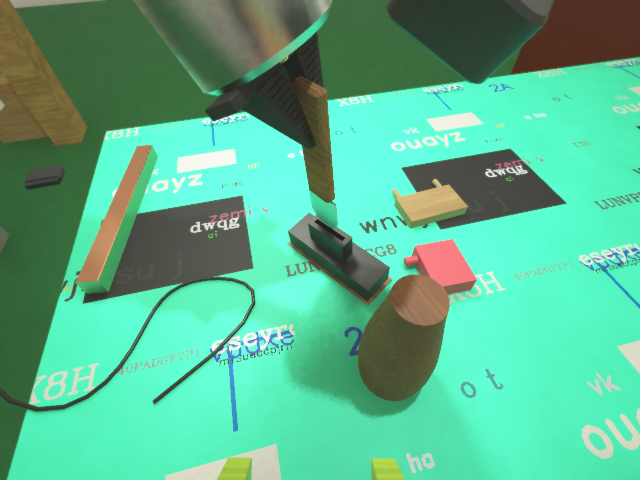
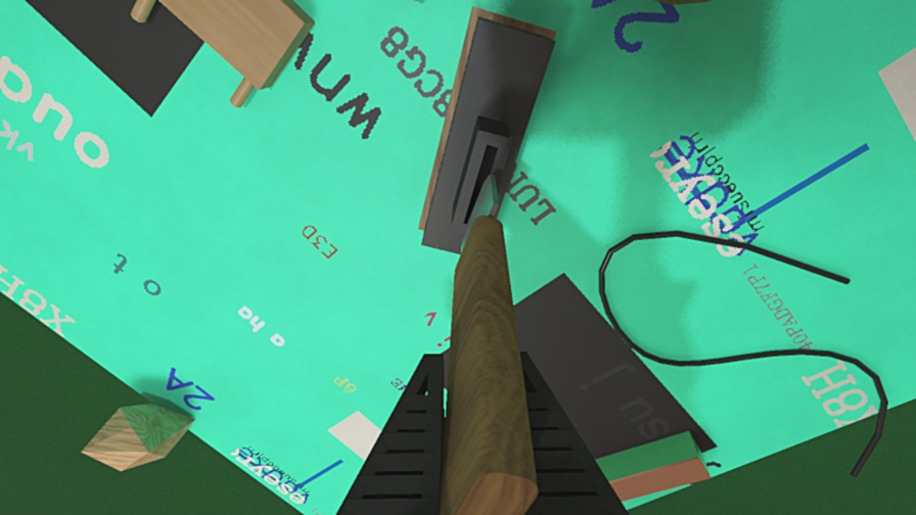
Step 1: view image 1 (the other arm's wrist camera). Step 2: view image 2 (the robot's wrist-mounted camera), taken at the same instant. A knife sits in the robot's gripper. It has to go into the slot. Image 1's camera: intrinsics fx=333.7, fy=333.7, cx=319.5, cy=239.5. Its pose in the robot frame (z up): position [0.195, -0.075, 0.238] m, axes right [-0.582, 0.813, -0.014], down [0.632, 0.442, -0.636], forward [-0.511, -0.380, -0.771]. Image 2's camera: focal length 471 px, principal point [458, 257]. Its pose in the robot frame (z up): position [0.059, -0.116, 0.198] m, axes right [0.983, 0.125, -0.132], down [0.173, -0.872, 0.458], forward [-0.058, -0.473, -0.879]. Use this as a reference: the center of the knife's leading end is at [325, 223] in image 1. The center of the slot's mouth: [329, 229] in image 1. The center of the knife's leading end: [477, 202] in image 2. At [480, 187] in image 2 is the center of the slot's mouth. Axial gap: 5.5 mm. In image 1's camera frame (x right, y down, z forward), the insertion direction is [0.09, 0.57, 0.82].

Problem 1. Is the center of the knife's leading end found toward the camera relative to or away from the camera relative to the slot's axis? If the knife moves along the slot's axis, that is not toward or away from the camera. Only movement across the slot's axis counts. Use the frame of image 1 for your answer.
Away
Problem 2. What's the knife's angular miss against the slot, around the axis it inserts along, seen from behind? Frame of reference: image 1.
4 degrees clockwise
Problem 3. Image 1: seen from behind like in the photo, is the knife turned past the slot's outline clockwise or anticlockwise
clockwise
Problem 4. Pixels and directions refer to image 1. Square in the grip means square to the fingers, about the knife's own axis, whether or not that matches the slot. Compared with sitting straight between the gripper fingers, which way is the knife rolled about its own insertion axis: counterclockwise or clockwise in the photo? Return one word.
clockwise
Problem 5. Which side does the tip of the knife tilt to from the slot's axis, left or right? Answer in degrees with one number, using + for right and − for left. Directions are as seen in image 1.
0
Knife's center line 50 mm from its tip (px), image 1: [319, 175]
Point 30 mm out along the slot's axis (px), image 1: [326, 204]
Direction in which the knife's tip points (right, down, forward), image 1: [0.09, 0.57, 0.82]
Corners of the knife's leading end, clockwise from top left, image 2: [484, 181], [486, 182], [470, 222], [468, 222]
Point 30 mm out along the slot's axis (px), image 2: [481, 224]
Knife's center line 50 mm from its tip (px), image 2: [478, 281]
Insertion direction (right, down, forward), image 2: [0.03, -0.49, 0.87]
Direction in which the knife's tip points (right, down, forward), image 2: [0.03, -0.49, 0.87]
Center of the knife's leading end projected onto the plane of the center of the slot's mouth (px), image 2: [476, 196]
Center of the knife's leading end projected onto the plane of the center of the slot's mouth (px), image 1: [326, 227]
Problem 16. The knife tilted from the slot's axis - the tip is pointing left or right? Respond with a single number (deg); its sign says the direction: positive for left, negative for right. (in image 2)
0
